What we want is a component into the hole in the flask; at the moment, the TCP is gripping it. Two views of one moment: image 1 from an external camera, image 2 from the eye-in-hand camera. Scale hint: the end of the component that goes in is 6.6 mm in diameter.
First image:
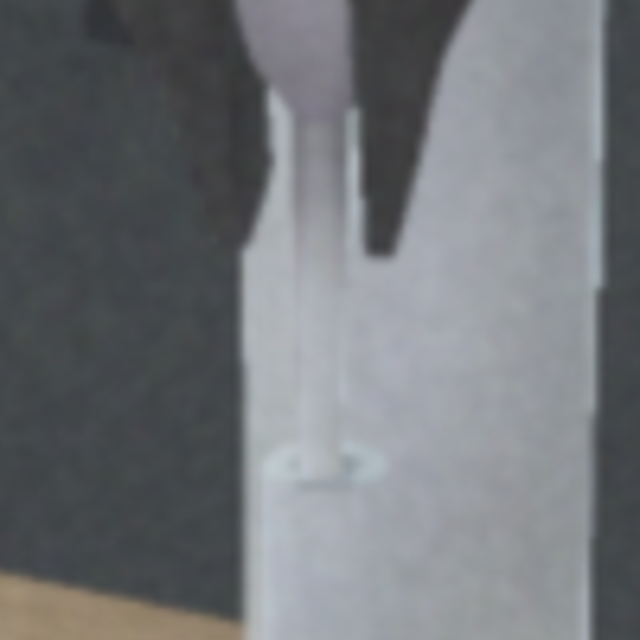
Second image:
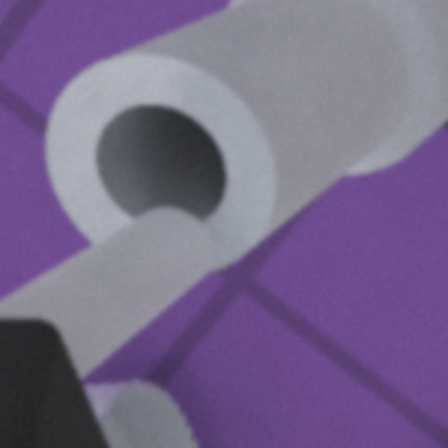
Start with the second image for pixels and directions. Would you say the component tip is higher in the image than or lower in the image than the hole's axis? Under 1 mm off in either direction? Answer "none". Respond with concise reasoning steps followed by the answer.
Tip at [172, 246], hole at [161, 168]
Gap along the axis ≈ 1.4 mm
Pushed straight in, it lands at [181, 240]
Its miss has a component of 73.8 px toward the bottom of the picture
Scale that way ≈ 15.14 px/mm
Offset = 73.8 / 15.14 = 4.9 mm
=> Lower
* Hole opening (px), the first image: [324, 465]
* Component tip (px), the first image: [319, 471]
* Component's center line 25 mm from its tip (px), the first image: [320, 270]
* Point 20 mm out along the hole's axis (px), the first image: [325, 306]
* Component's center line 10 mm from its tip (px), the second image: [106, 294]
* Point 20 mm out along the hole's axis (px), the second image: [11, 257]
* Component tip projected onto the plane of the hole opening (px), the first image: [319, 482]

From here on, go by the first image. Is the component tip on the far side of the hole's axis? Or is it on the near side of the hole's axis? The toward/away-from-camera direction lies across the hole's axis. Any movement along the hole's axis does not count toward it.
Near side
